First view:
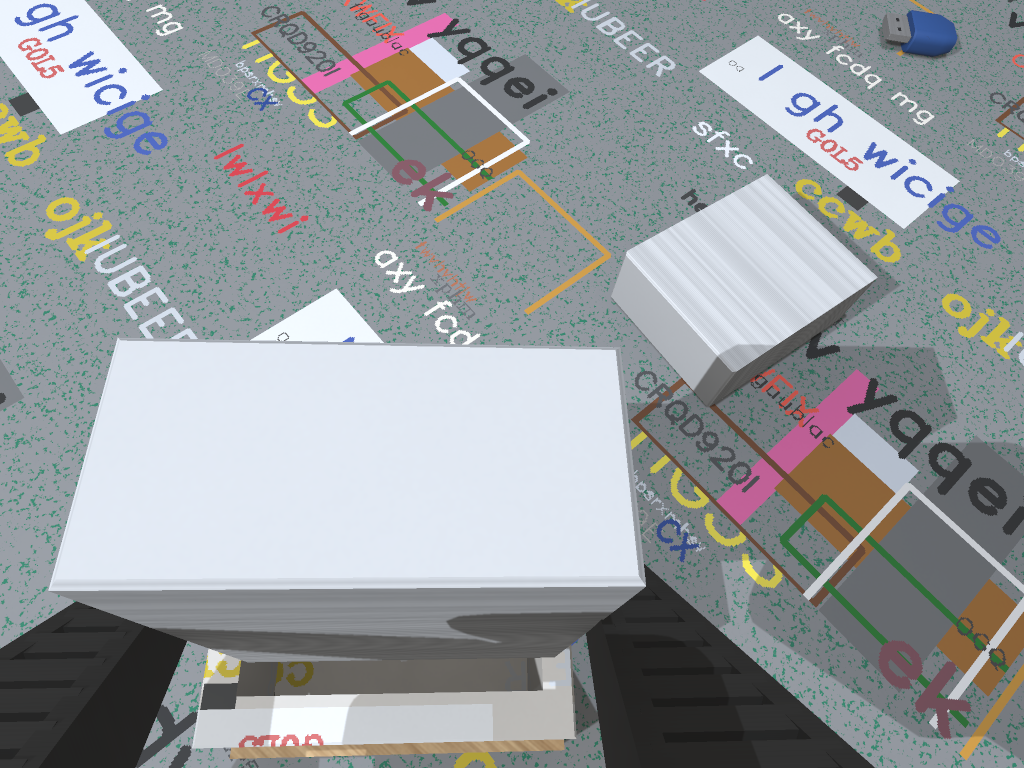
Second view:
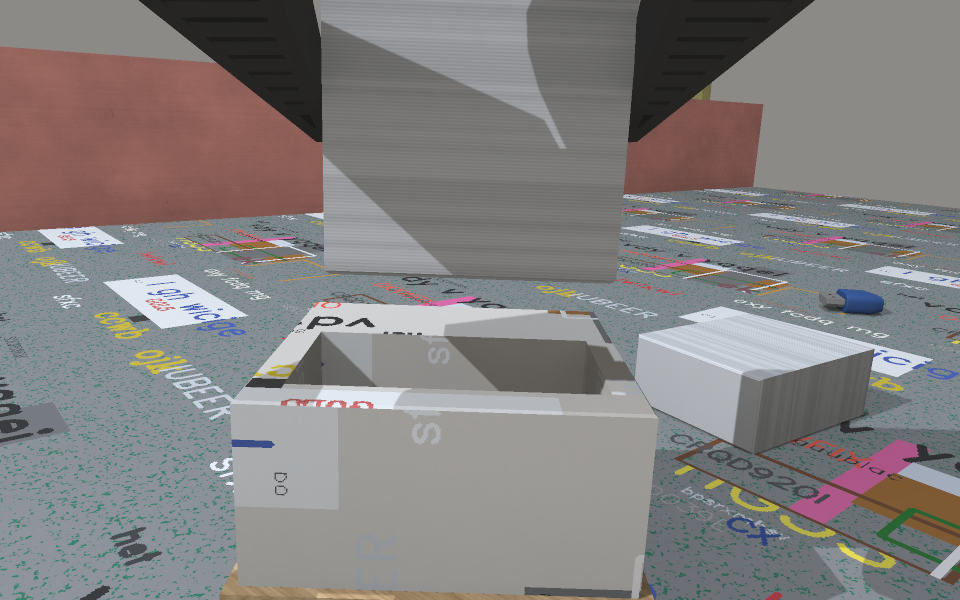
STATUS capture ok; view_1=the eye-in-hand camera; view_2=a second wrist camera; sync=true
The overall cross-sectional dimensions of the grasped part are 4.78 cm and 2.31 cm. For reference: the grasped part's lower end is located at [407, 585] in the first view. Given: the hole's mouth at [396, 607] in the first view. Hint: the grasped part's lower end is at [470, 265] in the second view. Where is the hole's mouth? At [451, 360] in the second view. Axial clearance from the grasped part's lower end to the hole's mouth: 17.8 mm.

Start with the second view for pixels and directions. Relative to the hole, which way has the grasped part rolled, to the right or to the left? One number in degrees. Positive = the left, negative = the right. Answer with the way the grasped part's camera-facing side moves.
0

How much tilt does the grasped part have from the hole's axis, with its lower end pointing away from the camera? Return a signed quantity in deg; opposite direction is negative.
0

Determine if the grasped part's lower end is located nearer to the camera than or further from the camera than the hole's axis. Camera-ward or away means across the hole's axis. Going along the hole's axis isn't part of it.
Further

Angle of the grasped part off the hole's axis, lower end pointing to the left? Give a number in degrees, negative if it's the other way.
0

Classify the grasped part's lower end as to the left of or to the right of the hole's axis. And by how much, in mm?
3 mm right
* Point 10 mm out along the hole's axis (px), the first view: [392, 598]
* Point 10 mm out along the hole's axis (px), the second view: [452, 307]
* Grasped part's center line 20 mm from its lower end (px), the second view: [474, 152]
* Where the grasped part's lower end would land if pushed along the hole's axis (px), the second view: [467, 359]
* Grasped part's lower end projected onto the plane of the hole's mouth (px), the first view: [412, 603]

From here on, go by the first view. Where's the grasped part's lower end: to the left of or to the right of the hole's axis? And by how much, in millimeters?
3 mm right

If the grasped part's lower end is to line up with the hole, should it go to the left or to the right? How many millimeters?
3 mm left
